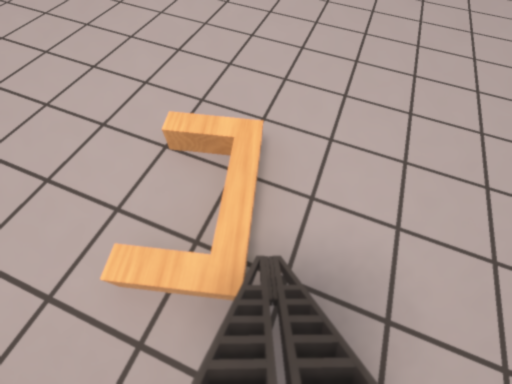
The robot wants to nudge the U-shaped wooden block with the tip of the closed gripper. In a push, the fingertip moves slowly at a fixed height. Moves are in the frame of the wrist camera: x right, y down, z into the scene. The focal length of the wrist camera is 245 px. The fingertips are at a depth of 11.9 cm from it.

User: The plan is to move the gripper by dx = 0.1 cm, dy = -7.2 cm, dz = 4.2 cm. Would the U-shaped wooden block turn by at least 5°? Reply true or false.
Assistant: false

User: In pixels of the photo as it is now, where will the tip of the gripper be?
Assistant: (266, 131)
